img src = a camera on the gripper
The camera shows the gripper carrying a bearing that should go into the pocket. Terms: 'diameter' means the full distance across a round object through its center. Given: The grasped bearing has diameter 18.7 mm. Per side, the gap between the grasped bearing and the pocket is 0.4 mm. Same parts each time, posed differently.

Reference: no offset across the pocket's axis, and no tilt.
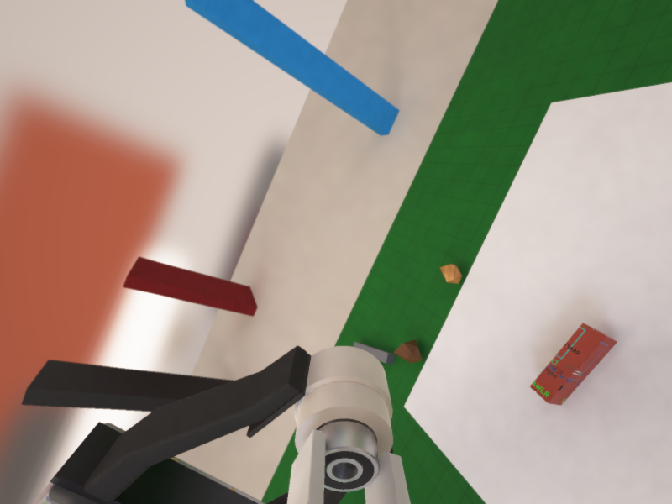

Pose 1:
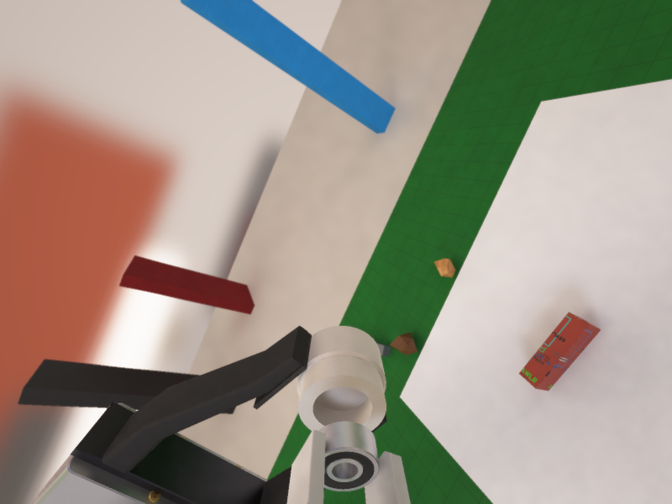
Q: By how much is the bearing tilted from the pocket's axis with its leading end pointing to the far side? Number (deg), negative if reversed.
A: -1
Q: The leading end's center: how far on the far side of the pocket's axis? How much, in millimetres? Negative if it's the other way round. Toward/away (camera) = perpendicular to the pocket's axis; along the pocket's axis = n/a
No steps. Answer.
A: 0.3
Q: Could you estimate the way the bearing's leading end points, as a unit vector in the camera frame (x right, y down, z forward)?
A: [-0.03, -0.39, 0.92]

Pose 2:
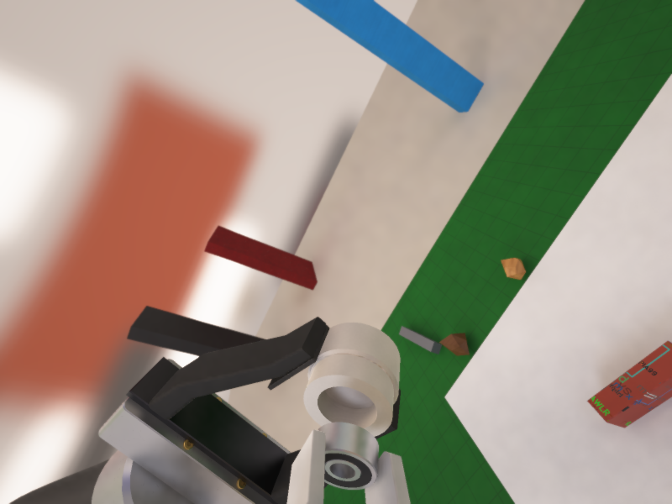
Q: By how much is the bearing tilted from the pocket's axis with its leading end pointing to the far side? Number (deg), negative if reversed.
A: -1
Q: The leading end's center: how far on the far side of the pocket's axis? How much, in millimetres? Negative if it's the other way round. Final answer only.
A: 1.7
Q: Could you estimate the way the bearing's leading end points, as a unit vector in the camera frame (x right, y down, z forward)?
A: [0.18, -0.45, 0.88]

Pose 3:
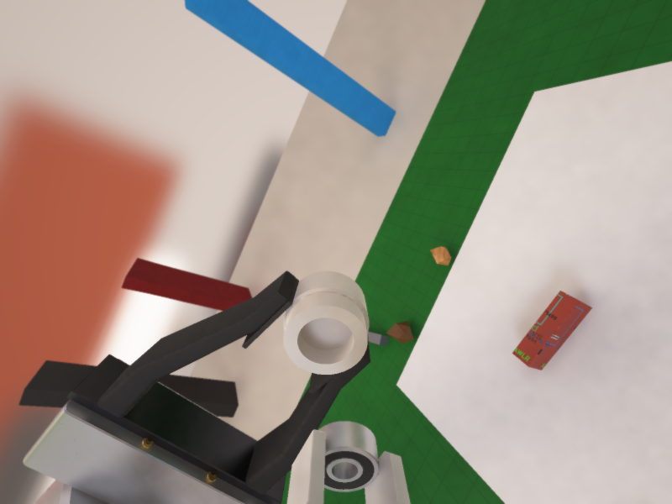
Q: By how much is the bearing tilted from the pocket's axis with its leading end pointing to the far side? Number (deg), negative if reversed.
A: -1
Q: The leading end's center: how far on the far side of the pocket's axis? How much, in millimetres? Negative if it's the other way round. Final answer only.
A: 18.1
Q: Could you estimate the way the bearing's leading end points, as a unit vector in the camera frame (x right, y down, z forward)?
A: [0.00, -0.38, 0.93]

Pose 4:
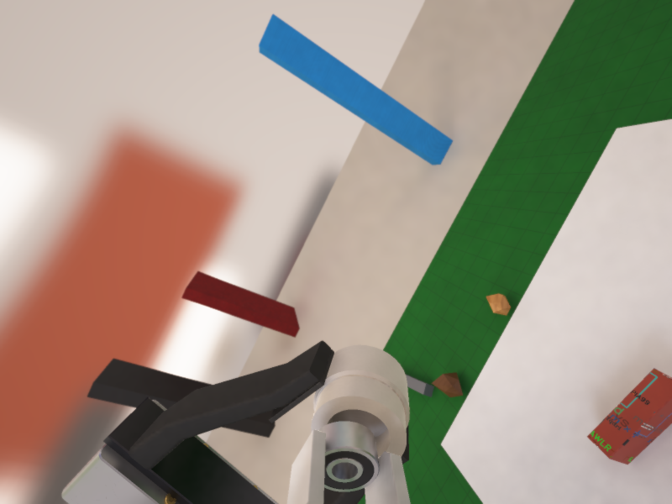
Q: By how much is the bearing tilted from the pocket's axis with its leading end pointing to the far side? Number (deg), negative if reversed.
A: -4
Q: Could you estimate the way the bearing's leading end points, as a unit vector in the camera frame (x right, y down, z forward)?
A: [0.00, -0.38, 0.93]

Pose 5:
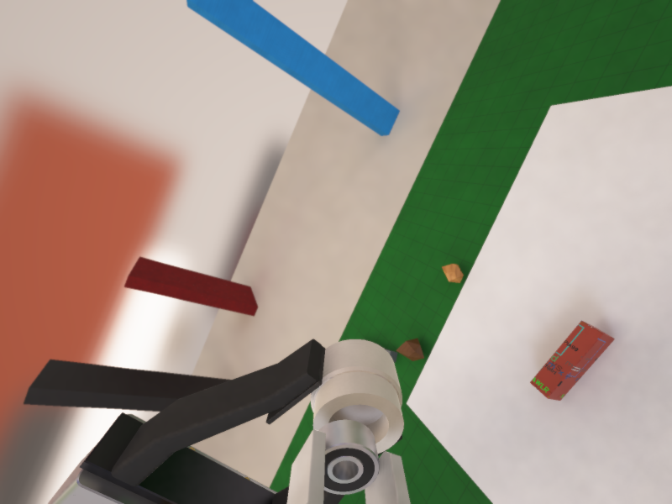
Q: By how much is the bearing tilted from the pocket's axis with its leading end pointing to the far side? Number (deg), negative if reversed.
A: 5
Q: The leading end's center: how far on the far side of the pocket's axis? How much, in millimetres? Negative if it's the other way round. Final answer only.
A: -2.5
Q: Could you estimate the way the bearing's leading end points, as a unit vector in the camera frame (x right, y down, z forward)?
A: [-0.05, -0.29, 0.95]

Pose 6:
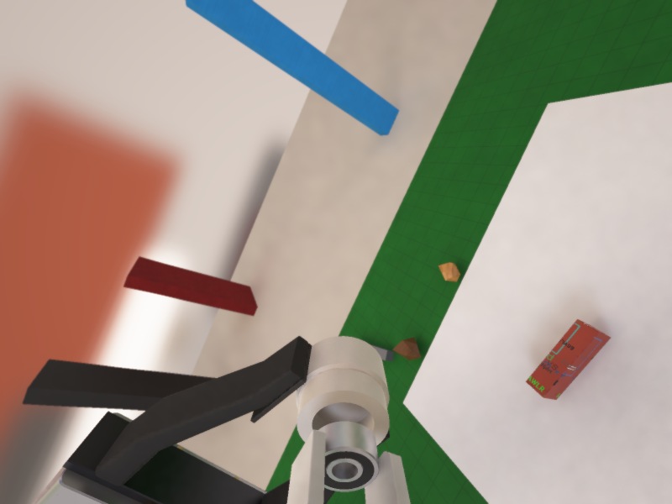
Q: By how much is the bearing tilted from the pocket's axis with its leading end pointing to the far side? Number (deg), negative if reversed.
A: 0
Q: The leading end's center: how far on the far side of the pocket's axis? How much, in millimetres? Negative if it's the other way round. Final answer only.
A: -0.2
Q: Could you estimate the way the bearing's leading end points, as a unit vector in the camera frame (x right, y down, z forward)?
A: [0.00, -0.38, 0.92]

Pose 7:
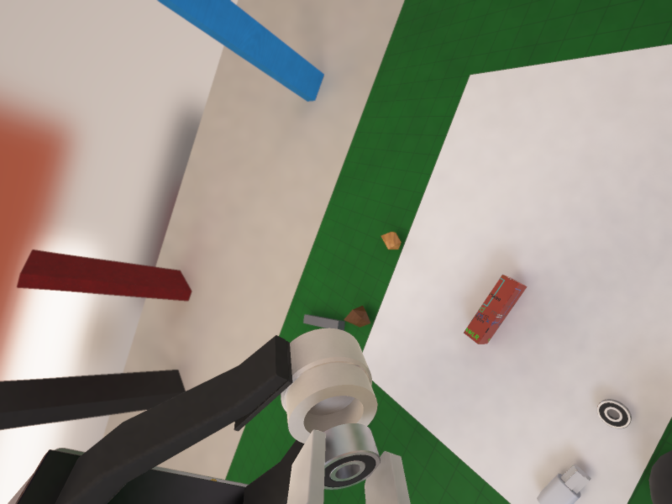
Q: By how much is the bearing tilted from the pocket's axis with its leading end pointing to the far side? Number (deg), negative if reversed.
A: -2
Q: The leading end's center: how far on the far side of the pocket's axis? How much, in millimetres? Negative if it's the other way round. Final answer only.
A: -0.2
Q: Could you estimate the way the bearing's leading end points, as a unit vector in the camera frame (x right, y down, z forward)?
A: [-0.23, -0.49, 0.84]
